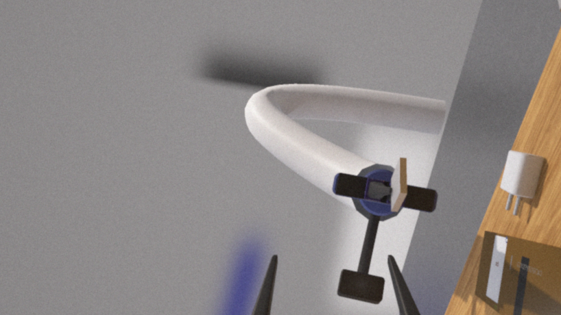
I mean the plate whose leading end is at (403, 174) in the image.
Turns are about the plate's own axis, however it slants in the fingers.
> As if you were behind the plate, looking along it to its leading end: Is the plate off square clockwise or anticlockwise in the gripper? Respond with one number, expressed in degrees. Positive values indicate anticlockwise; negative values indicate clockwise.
-7.3
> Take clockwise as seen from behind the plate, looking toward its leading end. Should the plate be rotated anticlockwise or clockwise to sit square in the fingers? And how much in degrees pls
7.3° anticlockwise
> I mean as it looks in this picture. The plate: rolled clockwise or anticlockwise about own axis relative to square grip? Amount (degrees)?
7.3° anticlockwise
